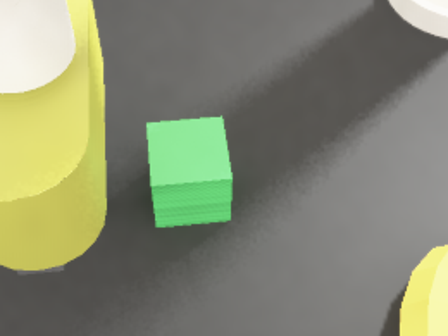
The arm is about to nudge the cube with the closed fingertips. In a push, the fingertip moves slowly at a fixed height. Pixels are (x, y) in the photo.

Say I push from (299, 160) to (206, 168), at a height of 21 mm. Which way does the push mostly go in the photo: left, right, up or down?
left

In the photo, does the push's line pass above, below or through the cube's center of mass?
Through it

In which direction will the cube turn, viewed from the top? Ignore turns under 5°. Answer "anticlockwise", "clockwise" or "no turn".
no turn
